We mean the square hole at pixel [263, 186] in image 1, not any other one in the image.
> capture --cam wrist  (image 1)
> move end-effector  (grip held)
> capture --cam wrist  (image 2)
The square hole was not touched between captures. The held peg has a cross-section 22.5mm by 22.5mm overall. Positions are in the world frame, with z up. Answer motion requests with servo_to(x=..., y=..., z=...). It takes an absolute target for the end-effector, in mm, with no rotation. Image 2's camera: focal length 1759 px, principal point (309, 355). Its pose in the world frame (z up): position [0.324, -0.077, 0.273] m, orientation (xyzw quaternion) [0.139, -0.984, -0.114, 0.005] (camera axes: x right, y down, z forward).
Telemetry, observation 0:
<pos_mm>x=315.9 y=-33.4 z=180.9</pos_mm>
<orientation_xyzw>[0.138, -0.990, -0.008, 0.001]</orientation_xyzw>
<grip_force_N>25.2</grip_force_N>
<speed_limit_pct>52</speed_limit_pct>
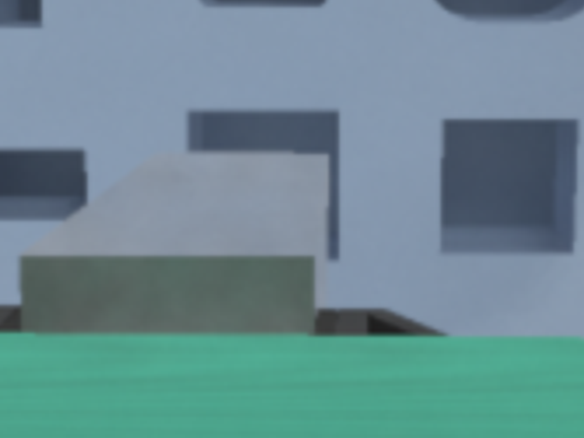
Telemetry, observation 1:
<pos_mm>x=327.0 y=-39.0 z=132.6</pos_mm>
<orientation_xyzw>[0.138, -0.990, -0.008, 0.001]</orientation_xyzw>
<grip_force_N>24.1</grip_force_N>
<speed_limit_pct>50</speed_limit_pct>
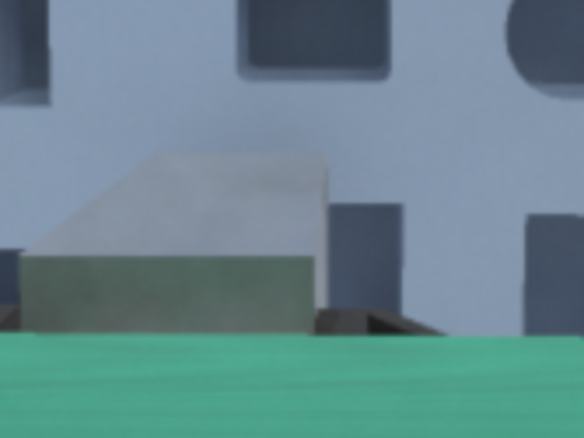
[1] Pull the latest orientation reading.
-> [0.138, -0.990, -0.008, 0.001]
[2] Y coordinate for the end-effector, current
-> -39.0 mm
